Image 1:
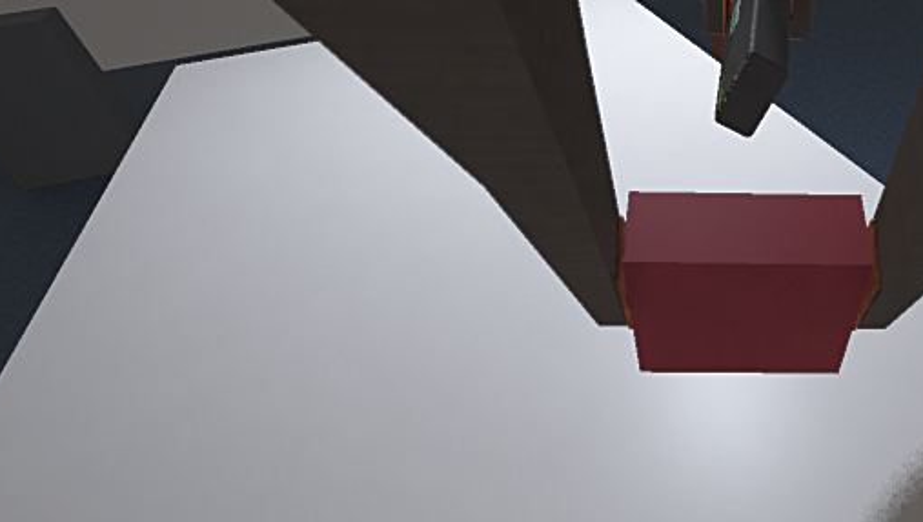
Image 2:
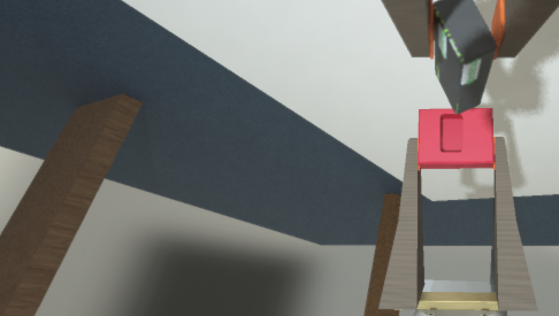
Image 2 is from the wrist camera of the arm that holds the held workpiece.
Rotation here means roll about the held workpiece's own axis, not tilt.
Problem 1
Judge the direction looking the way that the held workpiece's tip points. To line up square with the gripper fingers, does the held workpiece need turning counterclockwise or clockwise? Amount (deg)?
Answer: clockwise, 25.4°
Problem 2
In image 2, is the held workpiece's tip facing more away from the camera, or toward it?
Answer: away
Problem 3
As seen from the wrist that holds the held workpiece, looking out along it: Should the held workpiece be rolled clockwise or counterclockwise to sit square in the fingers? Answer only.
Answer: clockwise
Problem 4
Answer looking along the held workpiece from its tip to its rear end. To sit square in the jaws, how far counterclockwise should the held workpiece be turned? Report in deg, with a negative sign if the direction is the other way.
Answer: 25.4
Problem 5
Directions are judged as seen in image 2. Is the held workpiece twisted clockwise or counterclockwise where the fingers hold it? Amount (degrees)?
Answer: counterclockwise, 25.4°
